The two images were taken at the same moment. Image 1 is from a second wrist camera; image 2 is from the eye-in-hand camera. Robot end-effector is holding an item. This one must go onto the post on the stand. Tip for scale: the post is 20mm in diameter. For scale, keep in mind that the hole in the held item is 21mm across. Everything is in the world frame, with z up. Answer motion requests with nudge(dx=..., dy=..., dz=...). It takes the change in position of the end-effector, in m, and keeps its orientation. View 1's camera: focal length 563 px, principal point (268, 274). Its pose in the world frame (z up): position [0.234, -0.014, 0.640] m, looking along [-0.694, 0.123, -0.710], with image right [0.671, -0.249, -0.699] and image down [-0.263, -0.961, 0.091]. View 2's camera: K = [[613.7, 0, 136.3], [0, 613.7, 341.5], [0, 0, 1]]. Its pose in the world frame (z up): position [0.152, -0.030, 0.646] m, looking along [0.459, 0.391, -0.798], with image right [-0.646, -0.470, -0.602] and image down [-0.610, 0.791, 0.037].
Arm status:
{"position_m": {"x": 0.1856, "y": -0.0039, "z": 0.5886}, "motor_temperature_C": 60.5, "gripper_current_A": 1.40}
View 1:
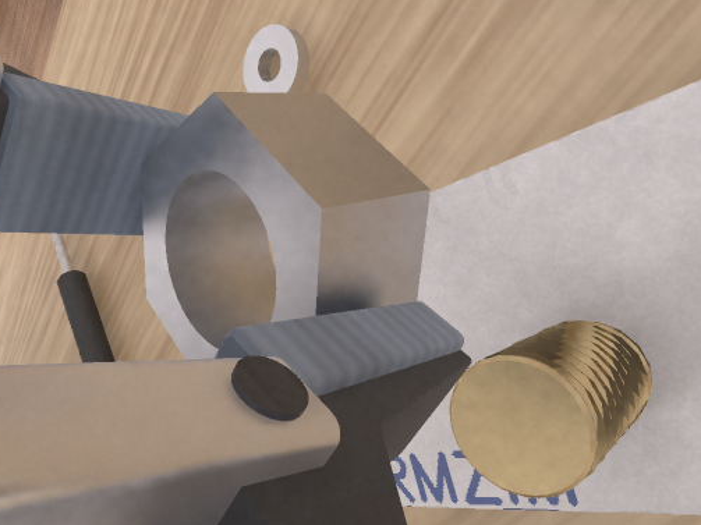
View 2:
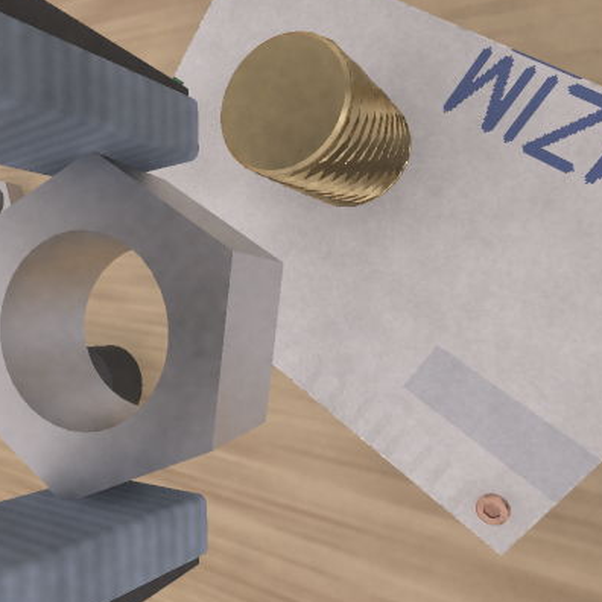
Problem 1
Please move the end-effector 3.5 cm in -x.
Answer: nudge(dx=-0.0350, dy=0.0000, dz=0.0000)
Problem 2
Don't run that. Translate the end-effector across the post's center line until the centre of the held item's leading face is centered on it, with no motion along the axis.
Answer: nudge(dx=0.0104, dy=-0.0305, dz=0.0000)
